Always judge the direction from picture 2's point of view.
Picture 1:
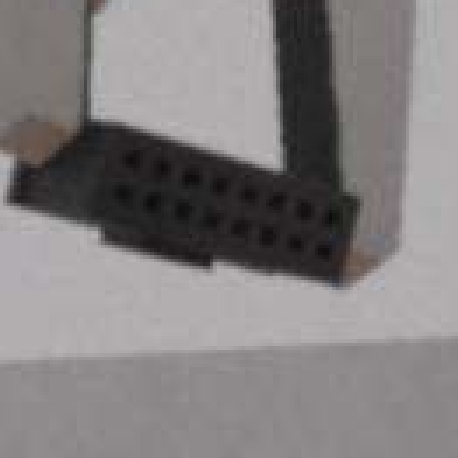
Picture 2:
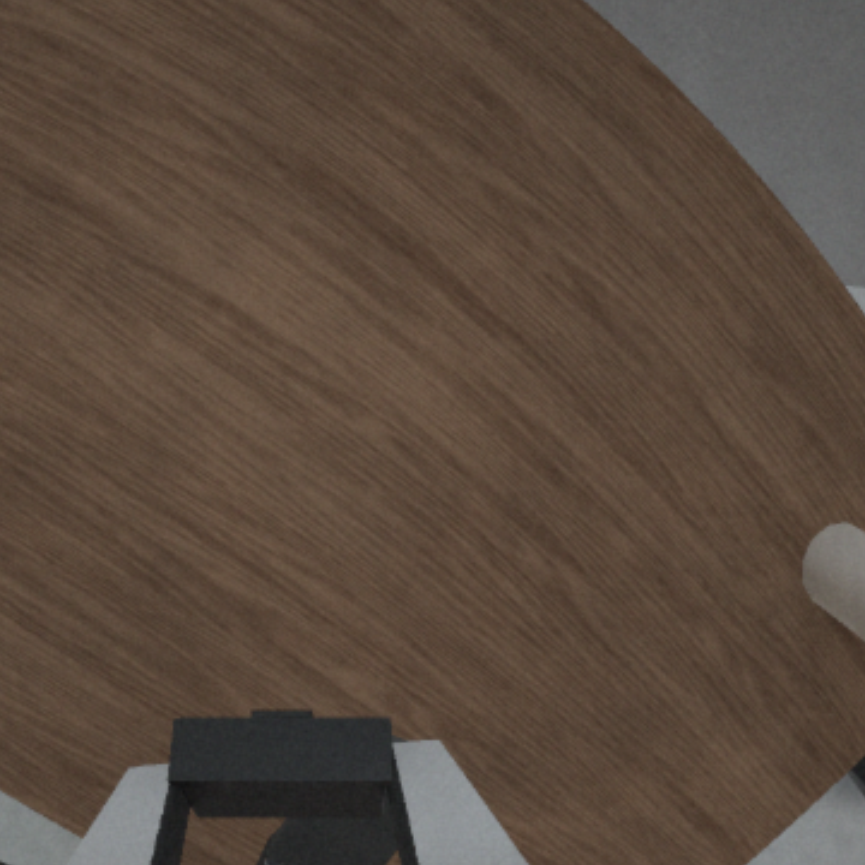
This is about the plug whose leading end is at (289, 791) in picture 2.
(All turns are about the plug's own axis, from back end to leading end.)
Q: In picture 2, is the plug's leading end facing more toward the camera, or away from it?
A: Away
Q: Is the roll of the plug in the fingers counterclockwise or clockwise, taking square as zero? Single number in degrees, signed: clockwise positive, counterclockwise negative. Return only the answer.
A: 6
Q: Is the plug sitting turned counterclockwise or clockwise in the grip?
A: Clockwise
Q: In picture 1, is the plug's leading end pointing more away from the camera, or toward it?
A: Toward
